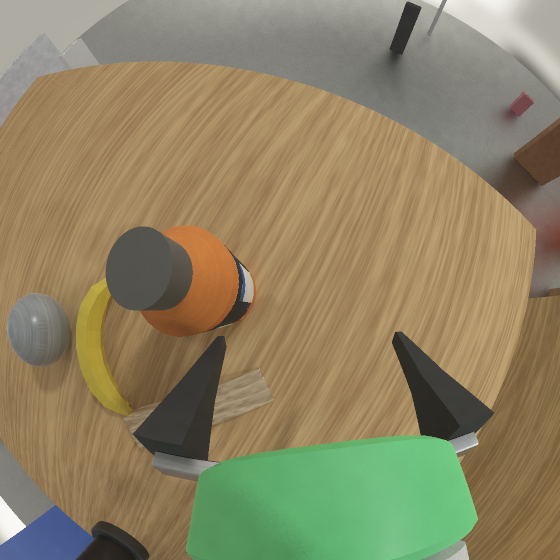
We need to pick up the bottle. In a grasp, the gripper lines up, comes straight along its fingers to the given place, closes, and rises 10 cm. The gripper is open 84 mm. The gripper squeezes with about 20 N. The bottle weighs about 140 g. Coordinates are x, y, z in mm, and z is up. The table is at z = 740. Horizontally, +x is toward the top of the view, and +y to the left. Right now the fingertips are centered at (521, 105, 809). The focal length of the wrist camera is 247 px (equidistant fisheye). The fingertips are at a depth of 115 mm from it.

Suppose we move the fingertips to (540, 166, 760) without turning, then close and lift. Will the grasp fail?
No.

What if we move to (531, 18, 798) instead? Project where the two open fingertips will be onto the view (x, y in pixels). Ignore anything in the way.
(389, 318) and (491, 309)

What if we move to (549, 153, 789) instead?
(160, 286) and (298, 285)

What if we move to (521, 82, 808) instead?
(272, 341) and (429, 333)
